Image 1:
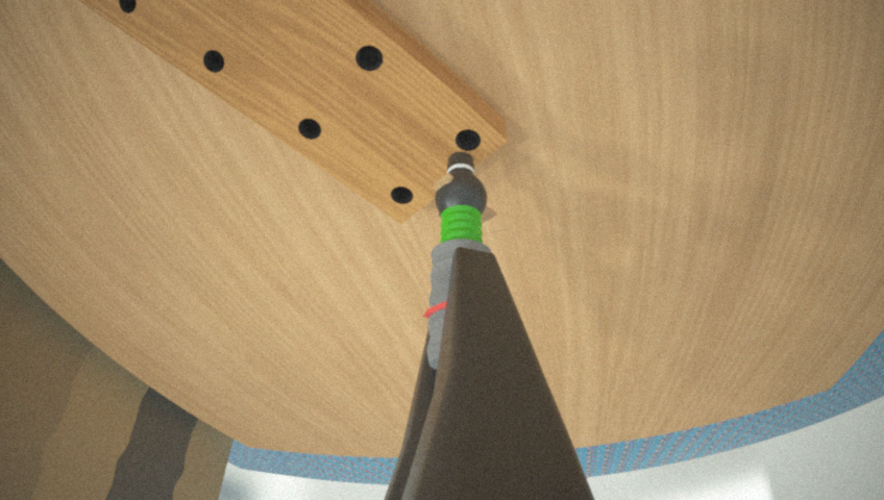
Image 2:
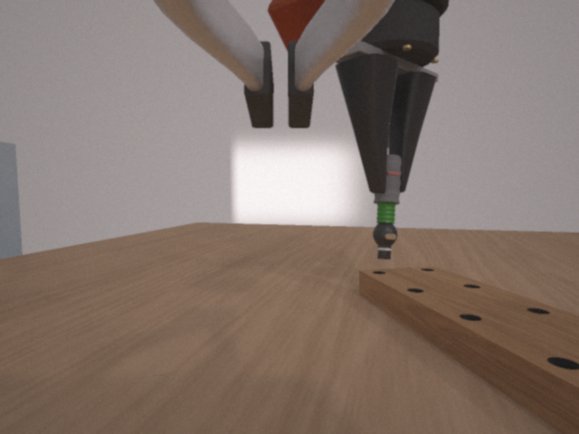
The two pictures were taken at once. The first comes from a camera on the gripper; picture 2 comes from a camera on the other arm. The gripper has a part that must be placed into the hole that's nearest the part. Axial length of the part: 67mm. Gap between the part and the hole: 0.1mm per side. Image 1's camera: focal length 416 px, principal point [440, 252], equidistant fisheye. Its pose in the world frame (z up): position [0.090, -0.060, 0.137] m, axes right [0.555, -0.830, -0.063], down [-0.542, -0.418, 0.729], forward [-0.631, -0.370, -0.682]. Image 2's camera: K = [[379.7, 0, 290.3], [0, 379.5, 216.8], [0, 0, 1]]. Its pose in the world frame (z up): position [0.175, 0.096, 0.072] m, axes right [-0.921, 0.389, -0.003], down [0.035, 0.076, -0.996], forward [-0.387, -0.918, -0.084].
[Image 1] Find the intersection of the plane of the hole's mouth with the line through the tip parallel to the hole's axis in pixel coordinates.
[461, 146]

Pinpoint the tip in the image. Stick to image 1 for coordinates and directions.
[460, 160]

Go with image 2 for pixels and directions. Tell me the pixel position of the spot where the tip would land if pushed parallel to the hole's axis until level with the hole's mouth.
[383, 272]

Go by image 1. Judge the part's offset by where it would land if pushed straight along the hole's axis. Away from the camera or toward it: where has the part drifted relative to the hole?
Away from it

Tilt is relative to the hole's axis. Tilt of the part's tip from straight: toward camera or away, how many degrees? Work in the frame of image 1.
Toward, 10.9°

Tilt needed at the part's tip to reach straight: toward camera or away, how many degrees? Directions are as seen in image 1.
Away, 10.9°

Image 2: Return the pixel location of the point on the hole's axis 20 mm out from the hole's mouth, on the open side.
[379, 241]

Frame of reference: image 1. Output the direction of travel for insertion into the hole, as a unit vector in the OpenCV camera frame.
[0.06, -0.73, 0.68]

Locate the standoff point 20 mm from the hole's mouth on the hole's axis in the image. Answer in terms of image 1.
[467, 175]

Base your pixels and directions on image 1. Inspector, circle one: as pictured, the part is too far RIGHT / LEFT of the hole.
Left

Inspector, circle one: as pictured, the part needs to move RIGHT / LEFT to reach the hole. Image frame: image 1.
Right

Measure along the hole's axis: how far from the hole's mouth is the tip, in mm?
8.5 mm

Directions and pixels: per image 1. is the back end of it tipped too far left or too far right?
right

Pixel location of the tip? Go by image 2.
[383, 259]

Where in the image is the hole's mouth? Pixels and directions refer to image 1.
[468, 140]

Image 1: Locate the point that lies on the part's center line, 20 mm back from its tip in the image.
[461, 208]

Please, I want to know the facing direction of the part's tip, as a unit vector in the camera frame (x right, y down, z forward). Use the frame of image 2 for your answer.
[-0.07, 0.99, -0.10]

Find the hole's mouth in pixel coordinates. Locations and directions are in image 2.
[379, 272]
